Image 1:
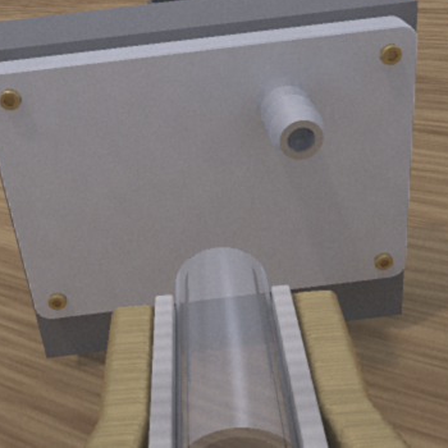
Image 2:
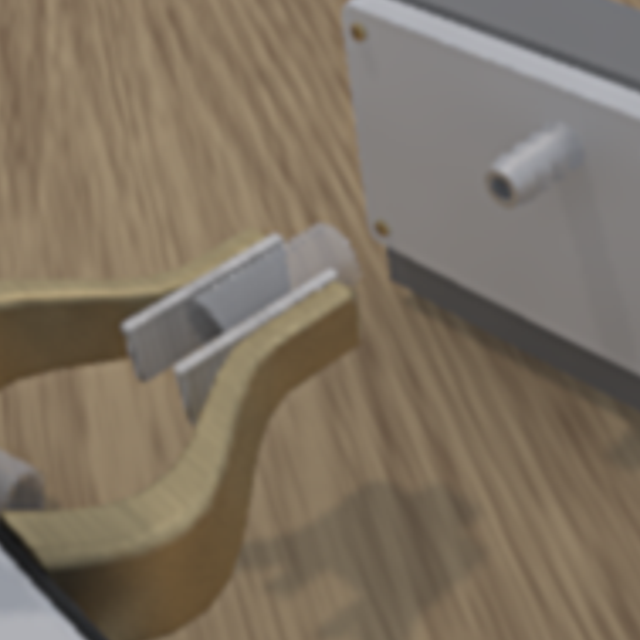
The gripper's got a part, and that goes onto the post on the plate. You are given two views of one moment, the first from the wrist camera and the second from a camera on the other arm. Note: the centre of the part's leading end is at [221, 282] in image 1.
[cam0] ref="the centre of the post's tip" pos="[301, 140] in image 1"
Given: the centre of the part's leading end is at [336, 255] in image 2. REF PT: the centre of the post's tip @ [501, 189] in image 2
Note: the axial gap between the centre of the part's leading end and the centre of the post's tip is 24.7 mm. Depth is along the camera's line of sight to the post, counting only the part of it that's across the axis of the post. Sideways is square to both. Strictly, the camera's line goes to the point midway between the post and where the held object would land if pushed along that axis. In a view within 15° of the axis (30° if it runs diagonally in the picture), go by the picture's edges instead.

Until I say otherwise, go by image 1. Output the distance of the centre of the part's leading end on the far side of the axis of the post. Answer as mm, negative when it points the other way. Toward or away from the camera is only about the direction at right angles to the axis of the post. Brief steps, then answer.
Image 1: leading end at [221, 282], post at [301, 140]
Image 2: leading end at [336, 255], post at [501, 189]
Let g be the gap along the axis, d the offset away from image 1's camera, and s the offset to the right in image 1
s ≈ -18.8 mm
In image 1 it looks 12.9 mm out along the axis: 0.51 g + 0.85 d + 0.14 s = 12.9
In image 2 it looks 30.3 mm out along the axis: 0.8 g + 0.33 d - 0.5 s = 30.3
Solving: g = 24.7 mm, d = 3.5 mm
Final answer: +3.5
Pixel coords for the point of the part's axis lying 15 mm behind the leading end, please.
[229, 367]
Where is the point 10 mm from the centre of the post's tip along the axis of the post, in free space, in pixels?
[316, 169]
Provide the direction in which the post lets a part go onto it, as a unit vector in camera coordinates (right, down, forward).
[-0.06, -0.40, 0.91]
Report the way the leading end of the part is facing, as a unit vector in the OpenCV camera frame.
[0.00, -0.41, 0.91]
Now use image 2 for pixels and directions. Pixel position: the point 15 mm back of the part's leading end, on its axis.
[270, 296]
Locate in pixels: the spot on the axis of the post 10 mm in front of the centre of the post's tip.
[463, 216]
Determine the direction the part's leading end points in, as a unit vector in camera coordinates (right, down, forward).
[0.67, -0.41, 0.62]
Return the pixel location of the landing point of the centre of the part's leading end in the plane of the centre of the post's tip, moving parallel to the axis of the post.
[431, 189]
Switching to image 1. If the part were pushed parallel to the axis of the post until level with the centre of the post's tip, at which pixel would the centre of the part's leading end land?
[204, 189]
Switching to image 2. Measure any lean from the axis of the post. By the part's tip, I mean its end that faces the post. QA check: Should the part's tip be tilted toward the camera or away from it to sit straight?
The tip should be tilted 2° away from the camera.
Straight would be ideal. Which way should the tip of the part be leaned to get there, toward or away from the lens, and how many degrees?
Away from the lens, 2°
